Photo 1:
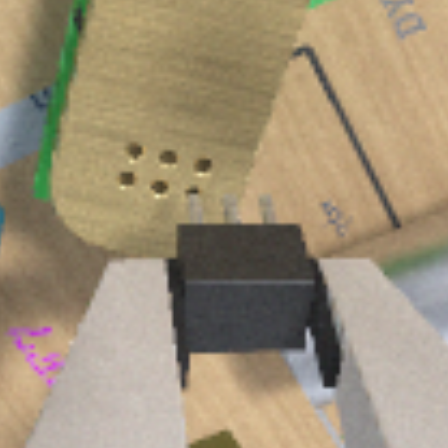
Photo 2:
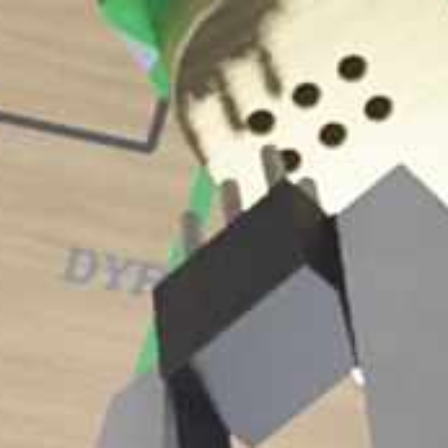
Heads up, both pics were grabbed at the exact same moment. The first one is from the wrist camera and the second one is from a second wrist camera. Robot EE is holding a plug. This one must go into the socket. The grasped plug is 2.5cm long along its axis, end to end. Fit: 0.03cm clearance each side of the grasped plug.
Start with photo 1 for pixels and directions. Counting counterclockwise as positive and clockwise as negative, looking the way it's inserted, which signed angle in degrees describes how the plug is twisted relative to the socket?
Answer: 13°
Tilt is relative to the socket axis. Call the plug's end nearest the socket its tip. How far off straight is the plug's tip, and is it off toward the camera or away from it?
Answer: 2°, away from the camera
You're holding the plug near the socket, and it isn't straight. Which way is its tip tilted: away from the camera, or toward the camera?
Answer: away
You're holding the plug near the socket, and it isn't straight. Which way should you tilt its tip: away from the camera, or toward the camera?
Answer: toward
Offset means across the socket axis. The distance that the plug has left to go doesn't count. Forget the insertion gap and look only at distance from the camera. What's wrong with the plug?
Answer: Too far from the camera.
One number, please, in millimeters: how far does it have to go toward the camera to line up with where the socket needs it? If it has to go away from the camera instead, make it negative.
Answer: +2.5 mm
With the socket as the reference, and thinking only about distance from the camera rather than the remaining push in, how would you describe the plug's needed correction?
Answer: Closer to the camera
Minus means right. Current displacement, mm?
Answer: -8.9 mm
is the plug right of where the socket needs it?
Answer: yes
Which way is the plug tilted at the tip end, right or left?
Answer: Left
